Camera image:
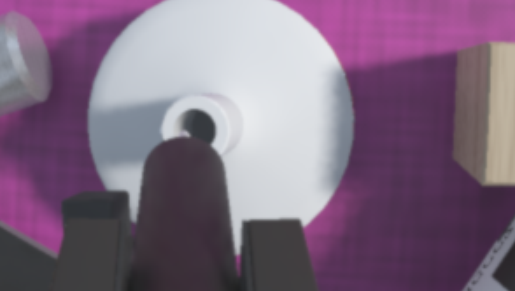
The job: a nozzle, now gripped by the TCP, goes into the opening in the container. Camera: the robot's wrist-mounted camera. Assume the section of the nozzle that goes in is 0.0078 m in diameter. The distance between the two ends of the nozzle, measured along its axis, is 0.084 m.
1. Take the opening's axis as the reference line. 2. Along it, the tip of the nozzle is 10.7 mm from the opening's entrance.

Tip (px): (183, 134)
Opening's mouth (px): (194, 130)
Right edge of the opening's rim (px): (216, 130)
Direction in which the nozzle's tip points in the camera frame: [0.00, -0.14, 0.99]
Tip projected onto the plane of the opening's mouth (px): (194, 131)
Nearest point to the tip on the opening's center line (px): (183, 134)

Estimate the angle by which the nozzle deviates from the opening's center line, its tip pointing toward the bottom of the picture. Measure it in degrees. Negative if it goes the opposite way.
-14

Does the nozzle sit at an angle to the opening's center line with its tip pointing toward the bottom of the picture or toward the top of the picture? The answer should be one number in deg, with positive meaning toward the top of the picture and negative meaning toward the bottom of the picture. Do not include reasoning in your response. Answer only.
14

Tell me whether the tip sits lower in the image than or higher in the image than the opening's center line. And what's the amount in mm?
0.1 mm lower

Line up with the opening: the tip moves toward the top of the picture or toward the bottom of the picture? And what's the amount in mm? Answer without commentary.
0.1 mm up
